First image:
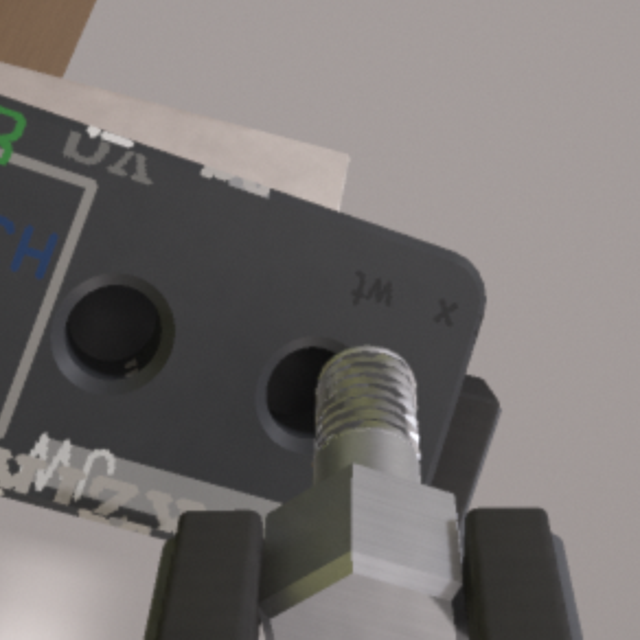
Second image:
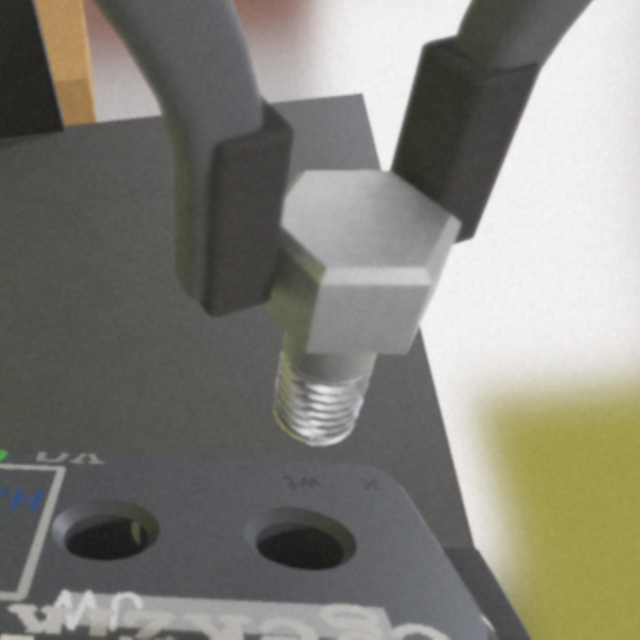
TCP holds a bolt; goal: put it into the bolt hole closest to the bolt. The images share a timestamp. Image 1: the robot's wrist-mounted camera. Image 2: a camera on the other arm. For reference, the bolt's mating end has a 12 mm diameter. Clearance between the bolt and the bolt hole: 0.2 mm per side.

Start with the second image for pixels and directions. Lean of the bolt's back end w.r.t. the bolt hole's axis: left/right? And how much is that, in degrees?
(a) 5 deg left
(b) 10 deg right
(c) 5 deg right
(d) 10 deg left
c
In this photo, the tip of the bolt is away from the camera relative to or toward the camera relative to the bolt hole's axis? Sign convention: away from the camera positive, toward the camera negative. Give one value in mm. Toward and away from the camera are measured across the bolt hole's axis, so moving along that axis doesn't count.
6
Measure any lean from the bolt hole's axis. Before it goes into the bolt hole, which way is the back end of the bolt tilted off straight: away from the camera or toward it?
The back end is tilted 31° toward the camera.
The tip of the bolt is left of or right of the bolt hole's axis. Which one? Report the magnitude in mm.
right, 1 mm
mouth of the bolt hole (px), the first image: (313, 394)
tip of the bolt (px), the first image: (366, 382)
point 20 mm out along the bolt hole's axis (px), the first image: (344, 428)
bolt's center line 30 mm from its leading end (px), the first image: (366, 588)
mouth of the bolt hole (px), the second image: (299, 536)
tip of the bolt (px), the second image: (313, 412)
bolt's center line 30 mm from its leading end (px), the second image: (350, 259)
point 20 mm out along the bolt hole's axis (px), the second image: (310, 405)
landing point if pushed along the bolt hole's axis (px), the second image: (304, 516)
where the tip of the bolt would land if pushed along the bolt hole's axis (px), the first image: (338, 359)
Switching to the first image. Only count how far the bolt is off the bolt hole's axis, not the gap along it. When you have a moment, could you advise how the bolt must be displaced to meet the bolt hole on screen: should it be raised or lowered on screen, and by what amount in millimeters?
Lowered, 5 mm
